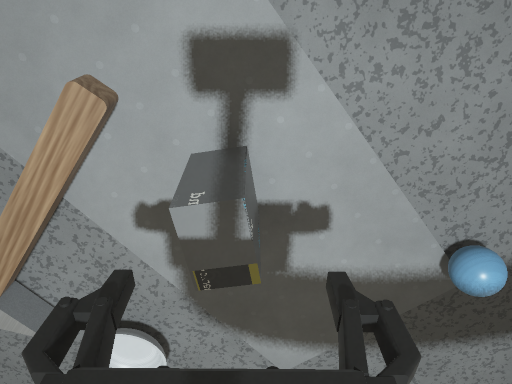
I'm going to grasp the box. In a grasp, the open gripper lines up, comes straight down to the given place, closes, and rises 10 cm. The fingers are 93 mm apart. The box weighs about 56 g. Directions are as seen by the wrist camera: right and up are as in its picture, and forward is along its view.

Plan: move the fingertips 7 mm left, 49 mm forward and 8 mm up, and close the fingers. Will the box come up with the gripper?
Yes.

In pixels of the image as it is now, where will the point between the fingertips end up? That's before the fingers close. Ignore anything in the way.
(224, 246)

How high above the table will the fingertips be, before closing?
74 mm
